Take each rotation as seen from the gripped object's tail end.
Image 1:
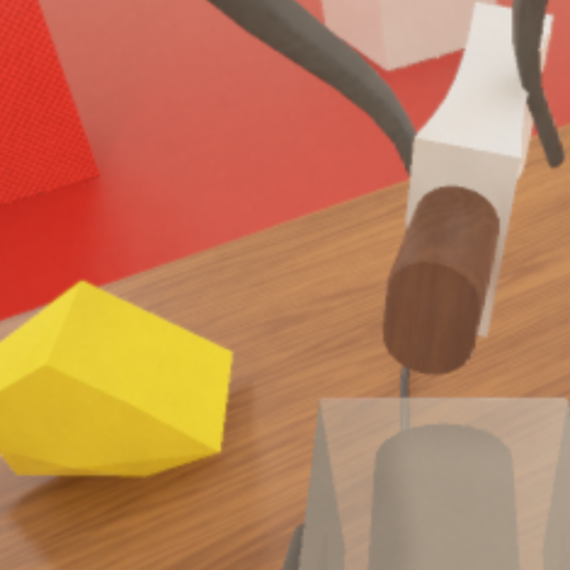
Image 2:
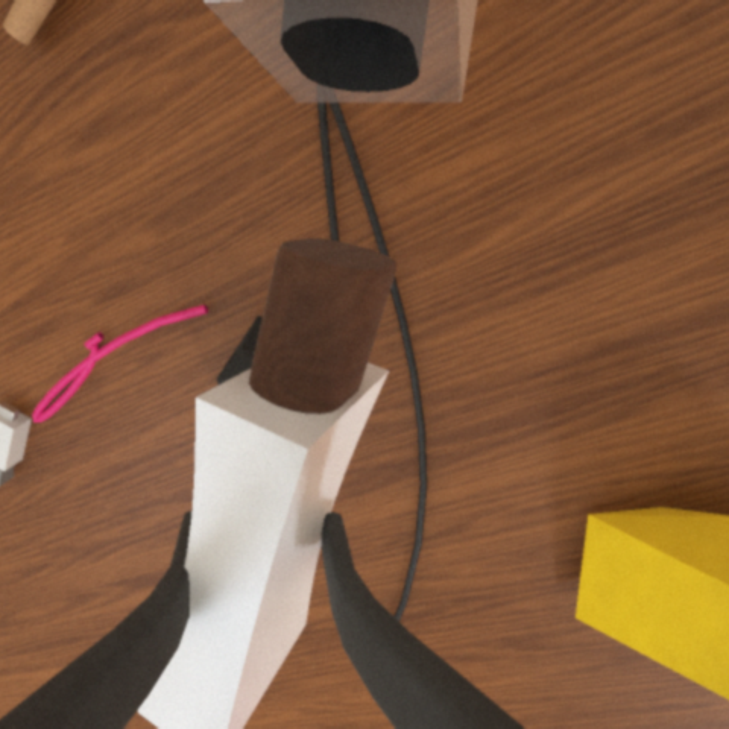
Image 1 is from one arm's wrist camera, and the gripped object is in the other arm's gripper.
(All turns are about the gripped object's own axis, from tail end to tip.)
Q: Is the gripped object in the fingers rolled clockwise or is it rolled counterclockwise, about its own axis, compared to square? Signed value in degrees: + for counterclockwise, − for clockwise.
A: +28

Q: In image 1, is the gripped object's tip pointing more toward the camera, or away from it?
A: toward
